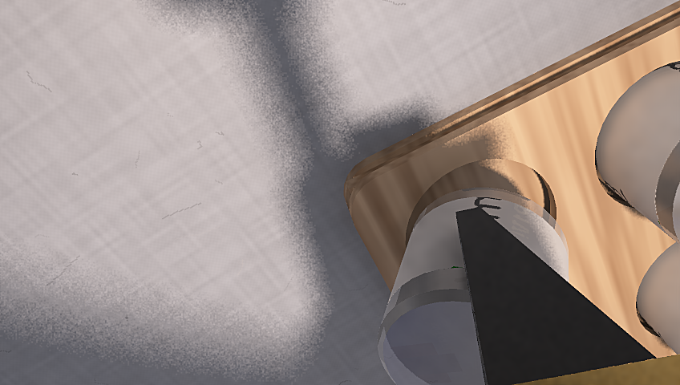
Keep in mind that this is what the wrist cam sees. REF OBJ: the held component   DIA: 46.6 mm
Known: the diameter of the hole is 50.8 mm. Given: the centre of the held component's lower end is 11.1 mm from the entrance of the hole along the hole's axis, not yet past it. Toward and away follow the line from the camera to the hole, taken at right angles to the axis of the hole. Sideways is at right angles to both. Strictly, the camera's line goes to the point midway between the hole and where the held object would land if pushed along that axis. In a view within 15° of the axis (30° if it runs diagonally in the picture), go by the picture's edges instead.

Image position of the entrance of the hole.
[481, 230]

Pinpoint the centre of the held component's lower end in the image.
[487, 248]

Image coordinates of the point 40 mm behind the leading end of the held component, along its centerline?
[471, 344]

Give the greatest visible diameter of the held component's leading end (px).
143 px

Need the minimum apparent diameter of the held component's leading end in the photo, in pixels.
109 px

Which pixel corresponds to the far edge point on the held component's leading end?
[517, 298]

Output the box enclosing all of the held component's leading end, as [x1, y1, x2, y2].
[418, 190, 560, 300]

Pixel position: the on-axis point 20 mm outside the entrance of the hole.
[506, 265]

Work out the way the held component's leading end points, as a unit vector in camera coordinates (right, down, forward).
[0.29, -0.54, 0.79]

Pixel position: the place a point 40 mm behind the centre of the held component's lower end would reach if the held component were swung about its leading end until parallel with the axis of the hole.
[546, 333]

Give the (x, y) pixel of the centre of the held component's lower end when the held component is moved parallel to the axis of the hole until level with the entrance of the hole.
[474, 230]

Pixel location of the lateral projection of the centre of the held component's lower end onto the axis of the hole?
[494, 249]

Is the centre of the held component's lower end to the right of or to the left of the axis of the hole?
left

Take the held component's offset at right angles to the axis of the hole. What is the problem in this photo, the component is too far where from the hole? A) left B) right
A

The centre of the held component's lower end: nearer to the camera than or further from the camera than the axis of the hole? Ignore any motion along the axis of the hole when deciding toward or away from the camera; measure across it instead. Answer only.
nearer

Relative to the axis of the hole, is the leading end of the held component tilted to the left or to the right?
right

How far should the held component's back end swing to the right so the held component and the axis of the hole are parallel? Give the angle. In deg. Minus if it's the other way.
25
